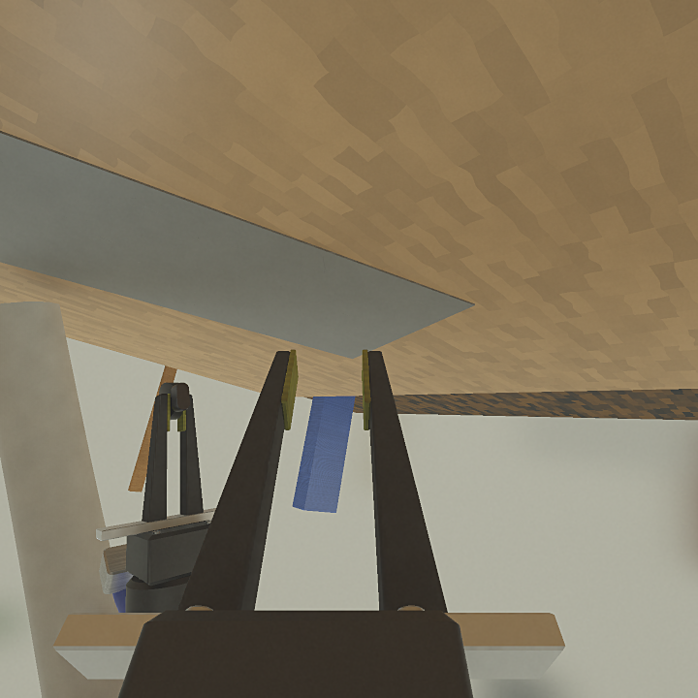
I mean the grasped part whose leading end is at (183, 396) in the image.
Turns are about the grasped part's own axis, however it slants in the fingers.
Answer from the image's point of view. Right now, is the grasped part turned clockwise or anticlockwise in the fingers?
Anticlockwise
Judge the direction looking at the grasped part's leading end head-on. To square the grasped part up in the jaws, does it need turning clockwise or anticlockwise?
Clockwise
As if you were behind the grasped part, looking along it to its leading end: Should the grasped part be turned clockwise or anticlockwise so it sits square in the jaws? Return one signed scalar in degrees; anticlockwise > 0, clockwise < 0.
3.1
